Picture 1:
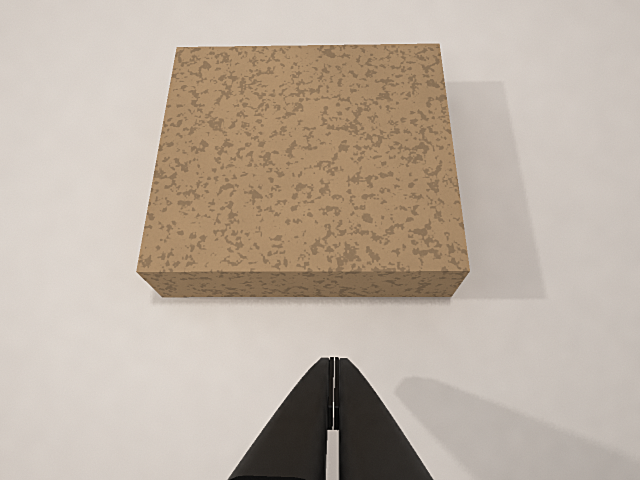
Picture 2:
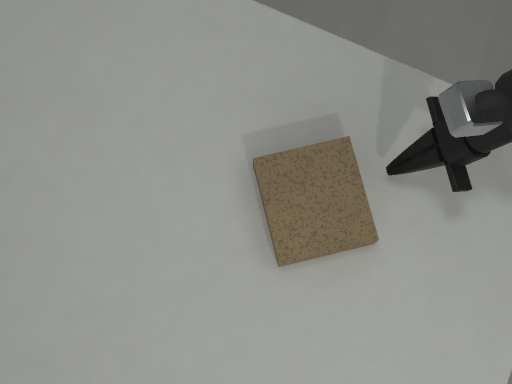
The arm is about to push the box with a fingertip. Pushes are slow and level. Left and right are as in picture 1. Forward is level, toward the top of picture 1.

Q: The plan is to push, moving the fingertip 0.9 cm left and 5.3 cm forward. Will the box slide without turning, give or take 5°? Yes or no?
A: Yes
